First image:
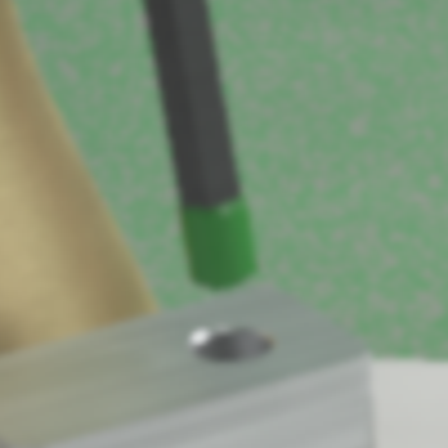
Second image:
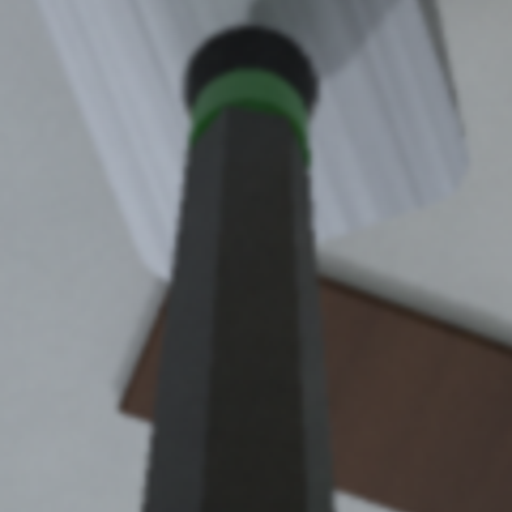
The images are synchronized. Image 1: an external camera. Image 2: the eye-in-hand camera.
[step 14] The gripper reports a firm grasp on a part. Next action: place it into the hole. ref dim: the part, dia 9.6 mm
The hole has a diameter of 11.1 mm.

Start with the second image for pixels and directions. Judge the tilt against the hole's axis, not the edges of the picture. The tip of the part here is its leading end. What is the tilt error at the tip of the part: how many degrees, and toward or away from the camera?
6° away from the camera
